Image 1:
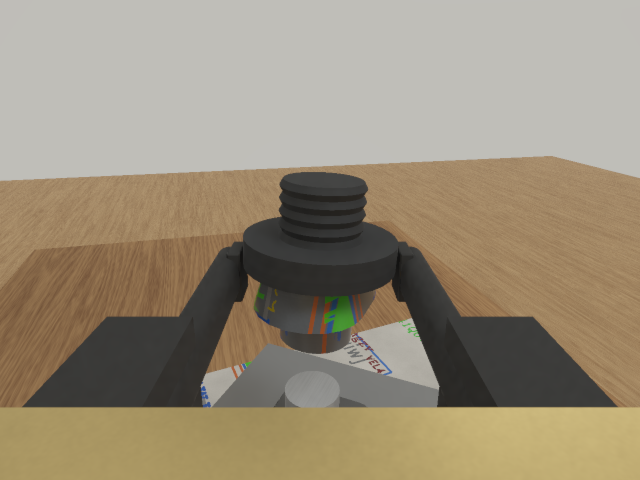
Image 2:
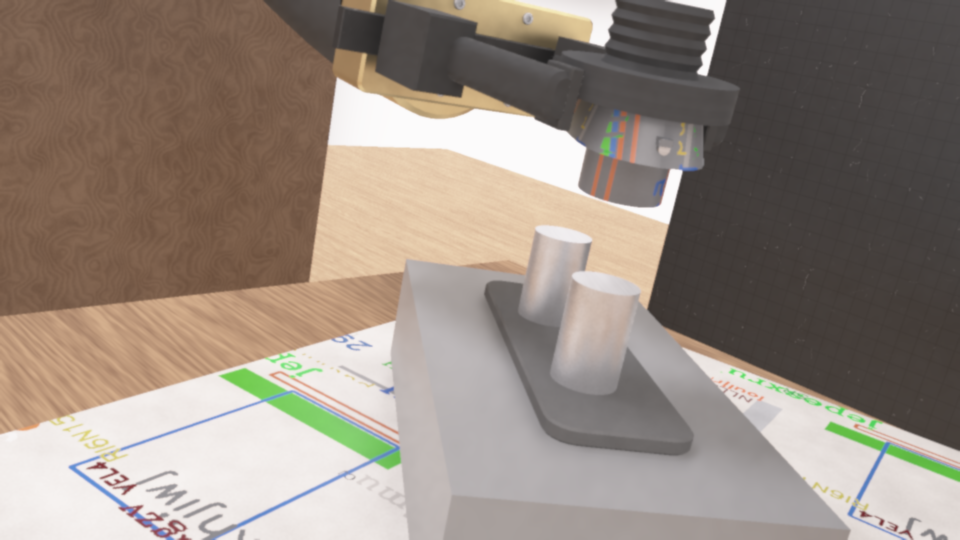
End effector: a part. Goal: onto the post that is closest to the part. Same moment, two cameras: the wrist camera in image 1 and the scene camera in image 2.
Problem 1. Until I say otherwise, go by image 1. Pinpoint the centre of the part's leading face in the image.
(315, 333)
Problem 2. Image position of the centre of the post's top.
(312, 388)
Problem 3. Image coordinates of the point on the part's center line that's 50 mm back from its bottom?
(322, 216)
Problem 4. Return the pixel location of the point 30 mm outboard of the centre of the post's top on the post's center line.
(313, 331)
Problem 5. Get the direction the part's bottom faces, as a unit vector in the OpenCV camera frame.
[-0.05, 0.94, 0.32]
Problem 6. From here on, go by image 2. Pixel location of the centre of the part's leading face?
(619, 194)
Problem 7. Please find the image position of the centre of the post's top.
(606, 283)
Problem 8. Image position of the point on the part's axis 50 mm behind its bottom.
(655, 45)
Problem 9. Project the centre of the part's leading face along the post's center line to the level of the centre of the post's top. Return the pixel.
(598, 280)
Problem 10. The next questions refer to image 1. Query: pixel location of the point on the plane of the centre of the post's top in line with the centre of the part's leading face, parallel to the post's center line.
(314, 393)
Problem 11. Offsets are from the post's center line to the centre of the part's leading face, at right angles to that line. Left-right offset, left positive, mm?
-1.0 mm
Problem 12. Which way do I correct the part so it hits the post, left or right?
left
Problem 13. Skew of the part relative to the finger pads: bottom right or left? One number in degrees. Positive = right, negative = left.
-3
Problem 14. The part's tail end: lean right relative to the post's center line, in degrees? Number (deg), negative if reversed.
2
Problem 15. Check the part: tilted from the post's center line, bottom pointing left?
yes
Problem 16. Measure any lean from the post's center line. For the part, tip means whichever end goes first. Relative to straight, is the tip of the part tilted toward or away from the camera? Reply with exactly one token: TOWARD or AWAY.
TOWARD
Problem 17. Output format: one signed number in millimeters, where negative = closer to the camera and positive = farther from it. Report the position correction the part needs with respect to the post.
3.0
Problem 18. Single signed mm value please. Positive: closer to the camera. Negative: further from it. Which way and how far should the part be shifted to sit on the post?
-3.0
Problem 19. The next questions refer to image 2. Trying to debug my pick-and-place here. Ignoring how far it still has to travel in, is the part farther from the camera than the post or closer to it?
Farther
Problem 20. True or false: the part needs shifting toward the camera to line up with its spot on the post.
True
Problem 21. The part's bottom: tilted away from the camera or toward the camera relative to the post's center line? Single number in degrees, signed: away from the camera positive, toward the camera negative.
4
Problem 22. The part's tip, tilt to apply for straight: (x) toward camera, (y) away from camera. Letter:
x
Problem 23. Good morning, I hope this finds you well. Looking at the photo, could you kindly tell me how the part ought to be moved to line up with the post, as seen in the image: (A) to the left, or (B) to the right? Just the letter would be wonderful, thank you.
B
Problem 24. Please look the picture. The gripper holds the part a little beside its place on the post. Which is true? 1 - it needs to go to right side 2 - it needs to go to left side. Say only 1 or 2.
1
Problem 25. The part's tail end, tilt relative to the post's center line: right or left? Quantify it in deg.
0°
